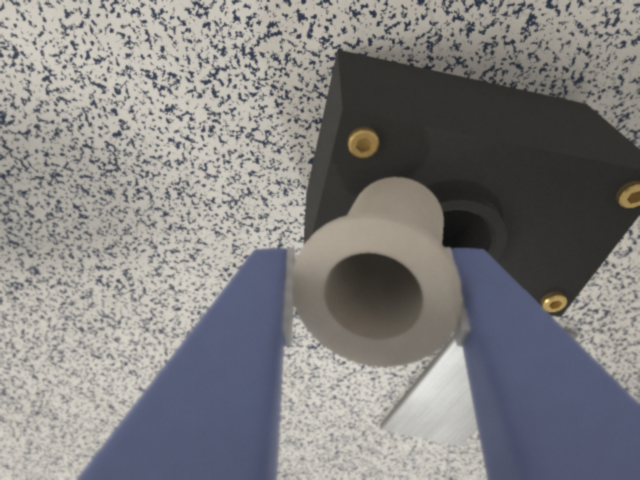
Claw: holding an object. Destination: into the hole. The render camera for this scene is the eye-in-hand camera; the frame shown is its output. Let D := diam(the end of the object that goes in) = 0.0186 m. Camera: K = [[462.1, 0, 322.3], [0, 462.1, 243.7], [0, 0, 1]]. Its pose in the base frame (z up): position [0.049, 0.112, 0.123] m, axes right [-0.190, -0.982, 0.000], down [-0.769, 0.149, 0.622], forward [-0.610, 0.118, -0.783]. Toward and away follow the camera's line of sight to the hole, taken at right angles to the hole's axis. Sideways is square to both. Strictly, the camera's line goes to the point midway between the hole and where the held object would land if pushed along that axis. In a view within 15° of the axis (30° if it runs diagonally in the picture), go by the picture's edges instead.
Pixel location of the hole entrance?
[450, 246]

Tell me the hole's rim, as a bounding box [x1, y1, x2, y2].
[408, 212, 493, 277]

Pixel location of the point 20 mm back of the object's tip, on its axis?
[382, 266]

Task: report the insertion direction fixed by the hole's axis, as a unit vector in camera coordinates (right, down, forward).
[0.00, -0.62, 0.78]

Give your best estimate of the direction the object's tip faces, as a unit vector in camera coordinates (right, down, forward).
[0.26, -0.41, 0.87]

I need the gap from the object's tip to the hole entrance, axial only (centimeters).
0.46

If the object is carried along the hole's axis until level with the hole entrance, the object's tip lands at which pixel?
[393, 208]

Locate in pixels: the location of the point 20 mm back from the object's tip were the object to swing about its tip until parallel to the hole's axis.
[411, 290]

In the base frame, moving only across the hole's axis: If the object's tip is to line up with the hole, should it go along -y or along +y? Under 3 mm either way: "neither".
-y

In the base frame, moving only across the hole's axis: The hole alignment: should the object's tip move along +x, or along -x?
-x

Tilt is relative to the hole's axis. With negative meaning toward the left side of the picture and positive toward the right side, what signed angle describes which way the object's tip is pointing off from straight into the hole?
+10°

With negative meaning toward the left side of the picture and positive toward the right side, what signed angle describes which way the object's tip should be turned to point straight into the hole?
-10°

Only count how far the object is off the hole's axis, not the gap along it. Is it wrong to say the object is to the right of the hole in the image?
Yes

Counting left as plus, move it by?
-9.4 mm

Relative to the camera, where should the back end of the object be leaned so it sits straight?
Away from the camera

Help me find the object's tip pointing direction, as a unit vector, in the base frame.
[-0.26, -0.21, -0.94]

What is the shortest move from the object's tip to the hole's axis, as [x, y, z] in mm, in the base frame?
[-12.7, -11.5, 0.0]

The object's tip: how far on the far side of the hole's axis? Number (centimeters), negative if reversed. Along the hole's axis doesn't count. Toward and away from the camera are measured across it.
-1.44

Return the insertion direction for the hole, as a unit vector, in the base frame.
[0.00, 0.00, -1.00]
